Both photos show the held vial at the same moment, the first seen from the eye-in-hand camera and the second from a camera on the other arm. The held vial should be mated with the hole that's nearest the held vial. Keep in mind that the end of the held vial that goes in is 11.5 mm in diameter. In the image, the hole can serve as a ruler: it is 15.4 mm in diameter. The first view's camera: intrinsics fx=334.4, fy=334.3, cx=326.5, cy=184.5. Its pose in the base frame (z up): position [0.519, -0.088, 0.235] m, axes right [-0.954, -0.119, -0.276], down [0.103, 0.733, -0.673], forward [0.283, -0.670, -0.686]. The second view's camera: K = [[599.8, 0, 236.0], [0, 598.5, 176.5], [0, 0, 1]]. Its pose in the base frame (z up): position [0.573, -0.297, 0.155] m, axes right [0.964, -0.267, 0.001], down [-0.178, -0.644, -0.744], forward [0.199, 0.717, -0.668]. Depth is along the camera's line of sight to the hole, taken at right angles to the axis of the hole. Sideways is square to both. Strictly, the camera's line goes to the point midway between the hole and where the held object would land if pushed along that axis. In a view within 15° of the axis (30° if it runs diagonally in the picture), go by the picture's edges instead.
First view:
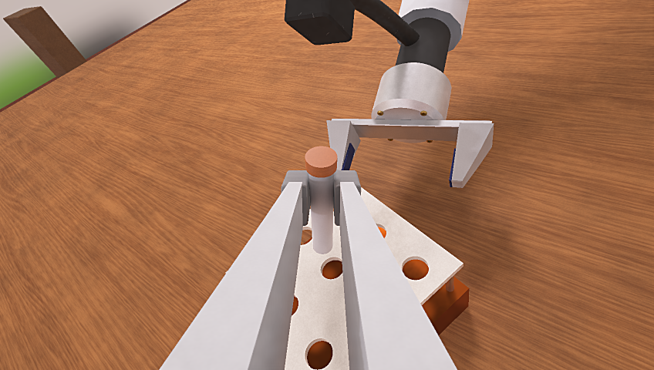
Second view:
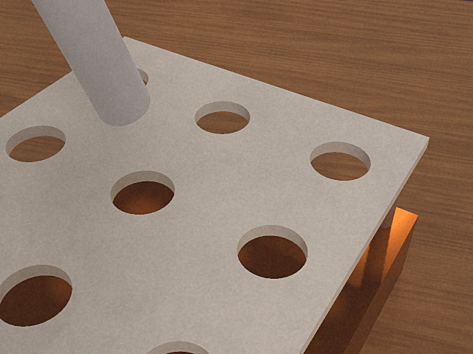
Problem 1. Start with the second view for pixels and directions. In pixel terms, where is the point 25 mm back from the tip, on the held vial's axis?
(73, 9)
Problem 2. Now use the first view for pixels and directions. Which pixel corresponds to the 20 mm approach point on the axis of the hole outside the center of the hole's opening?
(323, 250)
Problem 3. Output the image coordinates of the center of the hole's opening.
(332, 267)
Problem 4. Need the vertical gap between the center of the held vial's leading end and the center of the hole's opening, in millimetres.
24.3 mm
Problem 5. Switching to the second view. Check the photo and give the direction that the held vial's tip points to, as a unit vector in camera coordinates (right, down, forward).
[0.26, 0.65, 0.71]
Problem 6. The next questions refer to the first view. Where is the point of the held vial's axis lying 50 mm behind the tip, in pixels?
(321, 186)
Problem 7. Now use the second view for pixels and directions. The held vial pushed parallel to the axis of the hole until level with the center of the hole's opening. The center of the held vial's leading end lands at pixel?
(139, 192)
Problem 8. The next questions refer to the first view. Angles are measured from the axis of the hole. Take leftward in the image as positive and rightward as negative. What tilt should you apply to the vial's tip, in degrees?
-14.3°
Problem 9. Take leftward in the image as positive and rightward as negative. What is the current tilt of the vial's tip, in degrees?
14.3°
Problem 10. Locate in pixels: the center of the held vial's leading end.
(322, 246)
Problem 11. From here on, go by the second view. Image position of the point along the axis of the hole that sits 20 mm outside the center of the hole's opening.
(133, 124)
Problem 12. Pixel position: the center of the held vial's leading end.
(126, 109)
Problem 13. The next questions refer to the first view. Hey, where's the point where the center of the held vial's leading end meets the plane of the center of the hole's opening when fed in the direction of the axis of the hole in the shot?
(333, 267)
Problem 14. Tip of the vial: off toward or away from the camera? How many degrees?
Away, 7.2°
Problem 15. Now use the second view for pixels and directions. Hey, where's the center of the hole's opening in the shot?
(142, 191)
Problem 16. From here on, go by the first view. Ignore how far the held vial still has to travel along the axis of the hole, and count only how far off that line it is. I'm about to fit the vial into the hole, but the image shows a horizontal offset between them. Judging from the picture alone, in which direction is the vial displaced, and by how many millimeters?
Right, 0.8 mm.
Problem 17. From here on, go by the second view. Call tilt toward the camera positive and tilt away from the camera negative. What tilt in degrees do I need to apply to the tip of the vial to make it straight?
+2.2°
